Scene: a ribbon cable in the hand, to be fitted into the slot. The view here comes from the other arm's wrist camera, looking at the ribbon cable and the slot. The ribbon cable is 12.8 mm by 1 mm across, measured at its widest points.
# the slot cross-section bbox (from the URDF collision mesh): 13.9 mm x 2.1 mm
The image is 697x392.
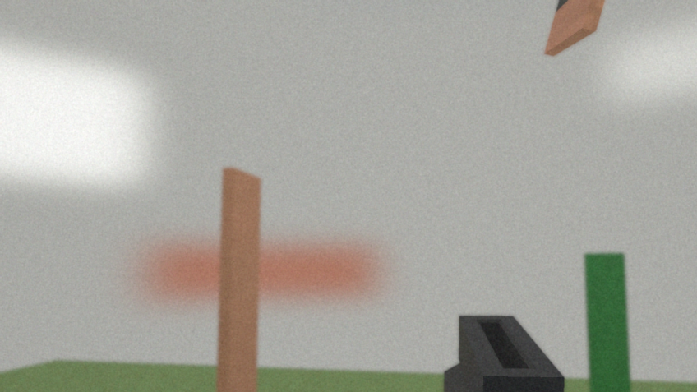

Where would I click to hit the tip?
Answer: (566, 44)
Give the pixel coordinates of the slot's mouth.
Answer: (501, 339)
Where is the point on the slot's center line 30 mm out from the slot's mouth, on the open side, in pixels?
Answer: (506, 6)
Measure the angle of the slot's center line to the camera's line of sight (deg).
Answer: 73
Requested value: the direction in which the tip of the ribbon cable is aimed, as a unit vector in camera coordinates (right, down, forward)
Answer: [-0.22, 0.96, 0.20]
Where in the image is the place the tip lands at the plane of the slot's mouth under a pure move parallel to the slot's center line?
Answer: (558, 342)
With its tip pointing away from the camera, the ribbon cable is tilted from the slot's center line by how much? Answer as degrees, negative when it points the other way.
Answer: 4
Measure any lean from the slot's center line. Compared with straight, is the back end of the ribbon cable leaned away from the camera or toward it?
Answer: Toward the camera
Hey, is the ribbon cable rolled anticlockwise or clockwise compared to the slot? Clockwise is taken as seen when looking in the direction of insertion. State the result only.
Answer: clockwise
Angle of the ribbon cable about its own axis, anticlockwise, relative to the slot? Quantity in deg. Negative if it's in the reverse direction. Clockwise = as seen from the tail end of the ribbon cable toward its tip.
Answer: -2
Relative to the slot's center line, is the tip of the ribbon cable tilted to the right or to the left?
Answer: left
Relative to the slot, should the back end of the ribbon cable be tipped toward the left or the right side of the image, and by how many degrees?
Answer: Toward the left side, 14 degrees
